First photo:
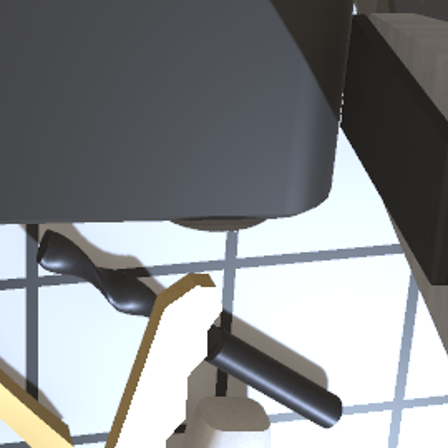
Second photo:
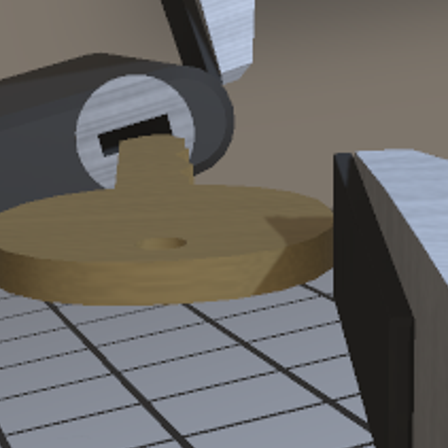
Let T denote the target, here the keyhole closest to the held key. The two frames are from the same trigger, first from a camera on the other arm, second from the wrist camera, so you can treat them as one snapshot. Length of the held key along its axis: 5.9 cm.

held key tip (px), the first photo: [202, 279]
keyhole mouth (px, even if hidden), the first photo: [209, 192]
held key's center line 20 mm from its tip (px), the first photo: [151, 421]
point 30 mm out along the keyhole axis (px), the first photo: [191, 420]
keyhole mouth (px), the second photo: [135, 135]
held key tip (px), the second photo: [157, 145]
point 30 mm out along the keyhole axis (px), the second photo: [198, 160]
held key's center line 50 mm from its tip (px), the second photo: [161, 254]
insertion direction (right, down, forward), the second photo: [-0.24, -0.07, 0.97]
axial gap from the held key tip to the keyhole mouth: 11.1 mm
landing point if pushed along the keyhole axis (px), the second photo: [136, 136]
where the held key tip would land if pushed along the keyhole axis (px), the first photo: [209, 191]
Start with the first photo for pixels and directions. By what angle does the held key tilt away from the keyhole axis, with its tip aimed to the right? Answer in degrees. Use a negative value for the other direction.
13.0
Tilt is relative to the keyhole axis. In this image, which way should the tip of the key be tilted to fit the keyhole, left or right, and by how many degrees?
Left, 13.0 degrees
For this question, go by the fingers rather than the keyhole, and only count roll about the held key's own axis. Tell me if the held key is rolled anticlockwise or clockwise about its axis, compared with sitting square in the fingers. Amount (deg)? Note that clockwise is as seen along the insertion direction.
0.0°
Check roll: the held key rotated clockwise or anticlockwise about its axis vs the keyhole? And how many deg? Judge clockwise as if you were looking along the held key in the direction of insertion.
clockwise, 12.8°
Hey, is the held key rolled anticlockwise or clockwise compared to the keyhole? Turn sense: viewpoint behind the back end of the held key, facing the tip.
clockwise
